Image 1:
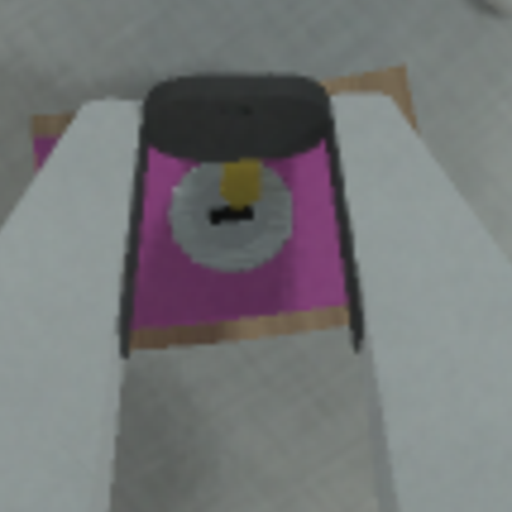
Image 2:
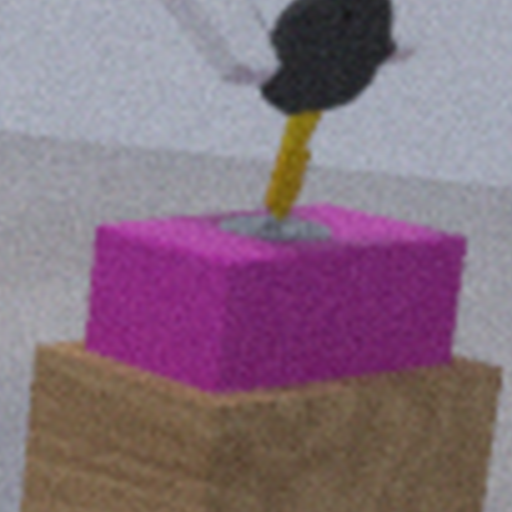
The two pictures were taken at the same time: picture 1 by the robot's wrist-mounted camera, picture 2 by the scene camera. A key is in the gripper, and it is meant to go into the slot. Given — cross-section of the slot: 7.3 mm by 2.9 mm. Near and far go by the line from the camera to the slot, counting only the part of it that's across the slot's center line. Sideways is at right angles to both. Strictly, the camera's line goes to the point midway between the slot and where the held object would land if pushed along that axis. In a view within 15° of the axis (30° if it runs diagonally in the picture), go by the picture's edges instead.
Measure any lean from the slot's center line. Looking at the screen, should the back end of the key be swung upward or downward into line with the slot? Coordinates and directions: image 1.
downward

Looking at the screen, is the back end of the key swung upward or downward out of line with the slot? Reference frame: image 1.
upward

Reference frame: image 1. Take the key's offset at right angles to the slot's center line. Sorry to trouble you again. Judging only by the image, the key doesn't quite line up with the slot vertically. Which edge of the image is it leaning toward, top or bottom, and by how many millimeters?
Top, 2.4 mm

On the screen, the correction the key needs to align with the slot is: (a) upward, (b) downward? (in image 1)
(b) downward

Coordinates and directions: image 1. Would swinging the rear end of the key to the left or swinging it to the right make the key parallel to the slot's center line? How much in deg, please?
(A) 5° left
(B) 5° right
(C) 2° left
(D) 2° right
A

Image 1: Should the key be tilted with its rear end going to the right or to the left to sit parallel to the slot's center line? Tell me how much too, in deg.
5° left

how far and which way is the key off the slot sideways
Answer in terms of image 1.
1.5 mm right

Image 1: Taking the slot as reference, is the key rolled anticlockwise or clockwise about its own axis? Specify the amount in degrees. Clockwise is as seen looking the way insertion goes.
Can't tell exactly from this view: probably between 27° clockwise and 2° anticlockwise. I'd look again from closer, or from another side.
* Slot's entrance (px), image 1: (230,213)
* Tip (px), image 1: (238,200)
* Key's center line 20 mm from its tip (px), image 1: (237,159)
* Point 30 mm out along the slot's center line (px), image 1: (210,216)
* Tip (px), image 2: (278,216)
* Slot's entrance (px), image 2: (275,225)
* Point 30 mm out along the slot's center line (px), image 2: (293,70)
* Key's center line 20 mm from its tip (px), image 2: (304,124)
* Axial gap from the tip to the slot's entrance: 2.4 mm
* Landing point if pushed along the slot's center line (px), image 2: (277,228)
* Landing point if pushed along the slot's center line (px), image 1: (239,200)

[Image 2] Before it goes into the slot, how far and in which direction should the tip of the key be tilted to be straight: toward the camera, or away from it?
18° toward the camera

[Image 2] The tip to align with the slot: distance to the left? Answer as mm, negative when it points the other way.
0.3
